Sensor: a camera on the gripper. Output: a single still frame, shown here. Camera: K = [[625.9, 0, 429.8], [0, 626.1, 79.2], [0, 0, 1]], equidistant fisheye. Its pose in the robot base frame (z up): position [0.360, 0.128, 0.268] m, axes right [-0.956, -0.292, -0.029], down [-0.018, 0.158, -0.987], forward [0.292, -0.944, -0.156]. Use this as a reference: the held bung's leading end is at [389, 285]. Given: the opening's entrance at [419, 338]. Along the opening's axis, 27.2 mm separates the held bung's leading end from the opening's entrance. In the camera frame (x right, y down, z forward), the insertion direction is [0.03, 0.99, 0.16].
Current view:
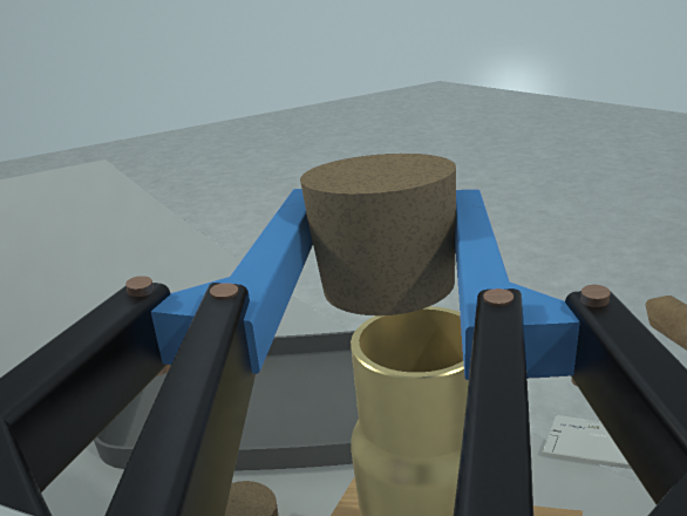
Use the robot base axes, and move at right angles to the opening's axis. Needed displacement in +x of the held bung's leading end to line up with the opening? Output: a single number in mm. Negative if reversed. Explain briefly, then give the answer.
Move right ≈ 6.7 mm, along [-0.94, -0.35, 0.00]
Move away from the camera ≈ 19.5 mm, along [0.35, -0.94, 0.00]
x: 6.7 × -0.94 + 19.5 × 0.35 = 0.5 mm
Final answer: 0.5

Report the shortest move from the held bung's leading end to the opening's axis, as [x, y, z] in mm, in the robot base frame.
[0.6, -20.7, 0.0]

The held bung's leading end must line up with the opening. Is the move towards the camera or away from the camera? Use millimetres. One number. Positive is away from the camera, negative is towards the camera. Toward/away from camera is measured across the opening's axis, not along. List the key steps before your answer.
Bottom at [389, 285], opening at [419, 338]
Gap along the axis ≈ 27.2 mm
Pushed straight in, it lands at [395, 380]
Its miss has a component of 41.4 px towards the camera
Scale that way ≈ 2.12 px/mm
Offset = 41.4 / 2.12 = 19.5 mm
Final answer: 19.5

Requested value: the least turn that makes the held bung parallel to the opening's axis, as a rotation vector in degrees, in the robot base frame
[-2, -3, 0]

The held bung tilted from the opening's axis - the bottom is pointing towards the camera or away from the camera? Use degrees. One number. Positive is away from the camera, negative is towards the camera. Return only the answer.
-3

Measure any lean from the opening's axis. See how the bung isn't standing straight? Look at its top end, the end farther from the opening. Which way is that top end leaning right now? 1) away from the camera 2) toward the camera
1

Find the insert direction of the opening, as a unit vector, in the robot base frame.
[0.00, 0.00, -1.00]

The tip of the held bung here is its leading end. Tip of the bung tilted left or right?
Right

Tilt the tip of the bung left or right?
Left

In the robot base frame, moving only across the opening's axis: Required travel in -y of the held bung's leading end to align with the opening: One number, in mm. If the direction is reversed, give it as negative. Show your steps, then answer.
Move right ≈ 6.7 mm, along [-0.94, -0.35, 0.00]
Move away from the camera ≈ 19.5 mm, along [0.35, -0.94, 0.00]
y: 6.7 × -0.35 + 19.5 × -0.94 = -20.7 mm
Final answer: 20.7

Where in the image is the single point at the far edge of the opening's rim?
[416, 309]

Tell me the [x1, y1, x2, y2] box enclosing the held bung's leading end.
[324, 260, 454, 315]

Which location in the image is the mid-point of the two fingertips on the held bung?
[385, 210]

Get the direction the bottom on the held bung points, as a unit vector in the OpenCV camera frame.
[0.07, 0.99, 0.11]

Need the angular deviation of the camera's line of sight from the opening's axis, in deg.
57°

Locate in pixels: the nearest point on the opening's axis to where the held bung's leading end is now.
[415, 249]

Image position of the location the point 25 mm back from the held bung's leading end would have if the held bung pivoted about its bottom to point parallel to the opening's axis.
[383, 182]
